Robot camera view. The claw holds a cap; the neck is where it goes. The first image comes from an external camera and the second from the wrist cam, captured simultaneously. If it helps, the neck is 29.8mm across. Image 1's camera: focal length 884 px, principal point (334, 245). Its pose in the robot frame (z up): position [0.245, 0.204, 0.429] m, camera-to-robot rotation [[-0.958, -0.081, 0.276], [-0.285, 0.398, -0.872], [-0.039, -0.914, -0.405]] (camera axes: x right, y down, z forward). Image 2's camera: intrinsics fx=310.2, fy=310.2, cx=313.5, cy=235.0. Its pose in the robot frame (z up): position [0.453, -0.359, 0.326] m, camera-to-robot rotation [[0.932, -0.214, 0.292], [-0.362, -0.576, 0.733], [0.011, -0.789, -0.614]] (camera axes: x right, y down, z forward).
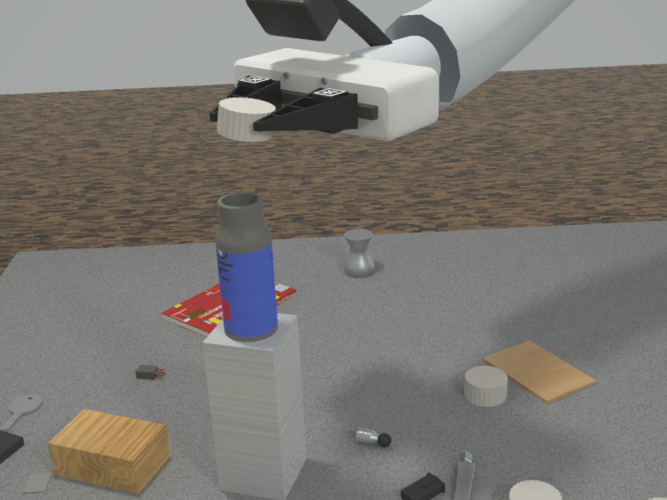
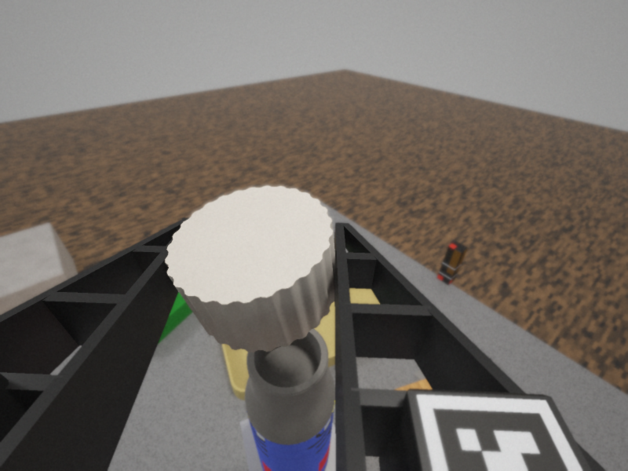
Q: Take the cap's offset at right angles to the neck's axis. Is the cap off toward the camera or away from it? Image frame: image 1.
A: away
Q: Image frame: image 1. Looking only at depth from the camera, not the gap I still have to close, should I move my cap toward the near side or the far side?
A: Toward the near side.
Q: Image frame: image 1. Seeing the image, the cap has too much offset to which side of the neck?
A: The right
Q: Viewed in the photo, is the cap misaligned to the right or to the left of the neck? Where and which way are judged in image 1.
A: Right
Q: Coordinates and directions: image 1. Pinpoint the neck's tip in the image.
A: (239, 199)
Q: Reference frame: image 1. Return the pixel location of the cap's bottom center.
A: (245, 132)
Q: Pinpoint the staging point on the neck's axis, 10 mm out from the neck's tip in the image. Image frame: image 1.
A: (238, 185)
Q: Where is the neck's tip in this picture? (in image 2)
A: (287, 353)
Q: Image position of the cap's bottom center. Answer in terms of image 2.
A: (267, 285)
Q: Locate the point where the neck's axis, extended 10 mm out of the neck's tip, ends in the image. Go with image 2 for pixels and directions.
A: (286, 337)
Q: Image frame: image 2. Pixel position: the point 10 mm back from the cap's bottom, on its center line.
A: (258, 258)
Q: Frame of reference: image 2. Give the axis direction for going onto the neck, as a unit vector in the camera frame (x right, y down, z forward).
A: [-0.01, 0.79, 0.61]
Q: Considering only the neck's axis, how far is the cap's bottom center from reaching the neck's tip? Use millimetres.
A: 44.1 mm
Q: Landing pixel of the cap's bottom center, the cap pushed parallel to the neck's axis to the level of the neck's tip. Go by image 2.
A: (278, 373)
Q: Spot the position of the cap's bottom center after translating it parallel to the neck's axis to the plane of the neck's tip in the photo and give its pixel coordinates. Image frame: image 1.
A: (250, 197)
